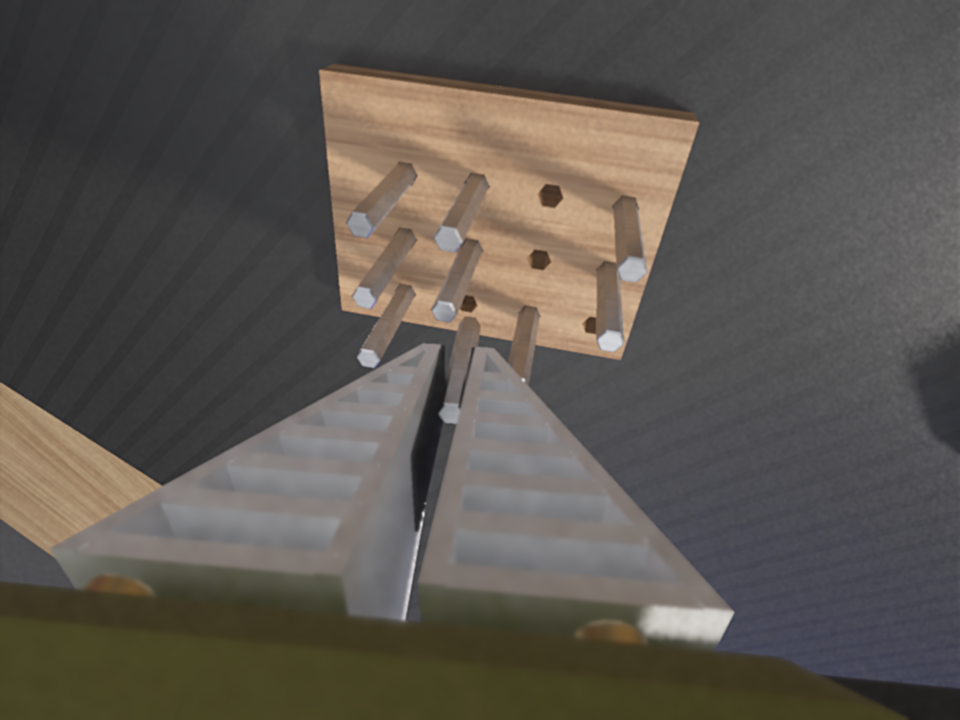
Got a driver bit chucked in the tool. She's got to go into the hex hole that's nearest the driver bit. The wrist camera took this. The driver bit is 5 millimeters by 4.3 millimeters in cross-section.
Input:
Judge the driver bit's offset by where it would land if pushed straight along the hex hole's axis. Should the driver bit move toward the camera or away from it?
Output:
away
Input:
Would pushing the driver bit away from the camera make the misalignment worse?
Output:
No
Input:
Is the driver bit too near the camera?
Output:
Yes
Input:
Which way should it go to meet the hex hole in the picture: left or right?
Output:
Left
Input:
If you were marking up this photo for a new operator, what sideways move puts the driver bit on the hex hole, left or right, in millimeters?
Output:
Left, 2.3 mm
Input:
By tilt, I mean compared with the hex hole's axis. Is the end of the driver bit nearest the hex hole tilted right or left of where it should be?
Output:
left
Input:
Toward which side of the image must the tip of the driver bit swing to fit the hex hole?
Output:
Right
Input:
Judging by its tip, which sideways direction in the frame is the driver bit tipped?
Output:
Left
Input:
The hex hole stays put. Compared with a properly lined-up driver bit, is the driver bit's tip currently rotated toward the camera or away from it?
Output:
The tip is rotated 7° away from the camera.
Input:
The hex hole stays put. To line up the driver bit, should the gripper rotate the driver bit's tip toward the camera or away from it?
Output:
Rotate the tip 7° toward the camera.
